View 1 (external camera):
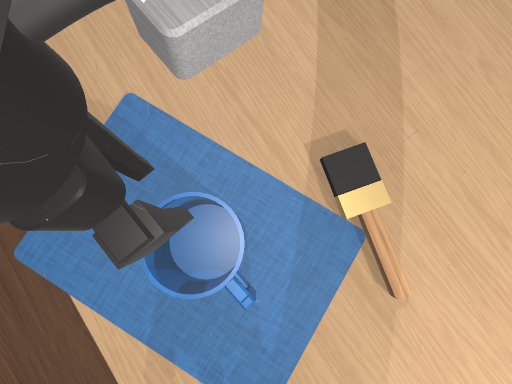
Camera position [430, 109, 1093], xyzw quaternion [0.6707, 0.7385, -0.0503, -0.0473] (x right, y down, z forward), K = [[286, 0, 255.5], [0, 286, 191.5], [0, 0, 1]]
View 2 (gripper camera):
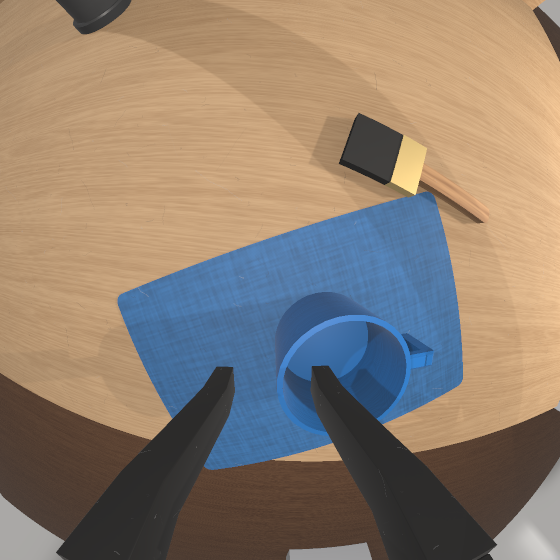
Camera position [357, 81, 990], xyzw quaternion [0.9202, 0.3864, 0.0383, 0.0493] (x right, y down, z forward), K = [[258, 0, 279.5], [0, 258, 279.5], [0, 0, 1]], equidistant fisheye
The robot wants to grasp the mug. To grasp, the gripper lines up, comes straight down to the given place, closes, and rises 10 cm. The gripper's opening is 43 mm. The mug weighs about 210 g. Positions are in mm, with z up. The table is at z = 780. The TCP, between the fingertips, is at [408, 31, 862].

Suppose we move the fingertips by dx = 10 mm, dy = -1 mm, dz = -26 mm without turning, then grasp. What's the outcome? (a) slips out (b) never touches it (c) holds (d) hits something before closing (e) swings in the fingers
c

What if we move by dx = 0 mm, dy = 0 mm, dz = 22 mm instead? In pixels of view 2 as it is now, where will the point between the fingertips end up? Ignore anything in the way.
[272, 401]

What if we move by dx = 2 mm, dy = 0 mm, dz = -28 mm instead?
[274, 361]

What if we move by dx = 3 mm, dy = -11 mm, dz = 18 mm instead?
[261, 413]

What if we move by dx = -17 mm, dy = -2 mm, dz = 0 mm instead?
[248, 363]

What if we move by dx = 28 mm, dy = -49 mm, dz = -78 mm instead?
[255, 390]

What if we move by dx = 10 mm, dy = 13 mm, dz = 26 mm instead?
[308, 402]

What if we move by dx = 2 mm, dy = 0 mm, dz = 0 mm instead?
[275, 382]

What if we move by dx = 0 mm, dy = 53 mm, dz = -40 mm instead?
[327, 300]
